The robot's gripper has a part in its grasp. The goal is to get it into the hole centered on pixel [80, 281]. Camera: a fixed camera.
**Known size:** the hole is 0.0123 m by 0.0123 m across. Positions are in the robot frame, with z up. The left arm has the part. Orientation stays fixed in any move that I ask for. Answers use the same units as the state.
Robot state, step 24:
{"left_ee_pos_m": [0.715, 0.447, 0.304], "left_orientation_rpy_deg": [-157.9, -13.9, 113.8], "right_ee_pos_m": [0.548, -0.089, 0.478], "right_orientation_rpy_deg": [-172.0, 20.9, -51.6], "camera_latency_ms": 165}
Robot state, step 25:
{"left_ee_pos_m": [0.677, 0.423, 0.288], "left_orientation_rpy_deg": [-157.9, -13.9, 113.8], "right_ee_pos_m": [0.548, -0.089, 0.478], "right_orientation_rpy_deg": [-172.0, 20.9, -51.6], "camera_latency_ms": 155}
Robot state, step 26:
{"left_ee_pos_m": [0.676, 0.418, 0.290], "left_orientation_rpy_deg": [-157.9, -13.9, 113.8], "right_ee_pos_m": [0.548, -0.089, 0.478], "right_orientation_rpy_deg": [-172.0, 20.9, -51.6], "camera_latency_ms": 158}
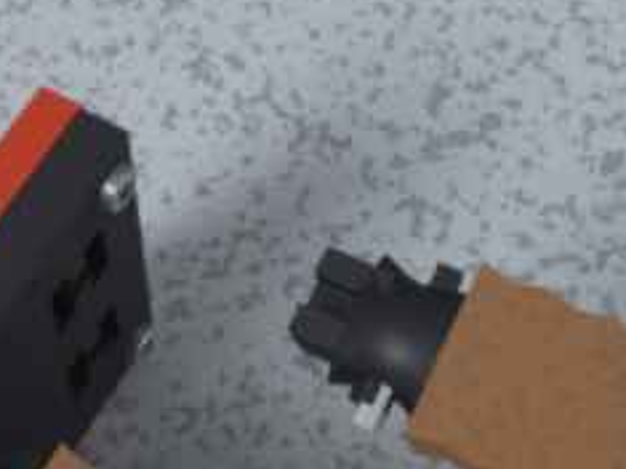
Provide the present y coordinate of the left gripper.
0.418 m
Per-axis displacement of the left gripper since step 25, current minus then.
[-0.001, -0.005, 0.002]
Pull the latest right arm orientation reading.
[-172.0, 20.9, -51.6]
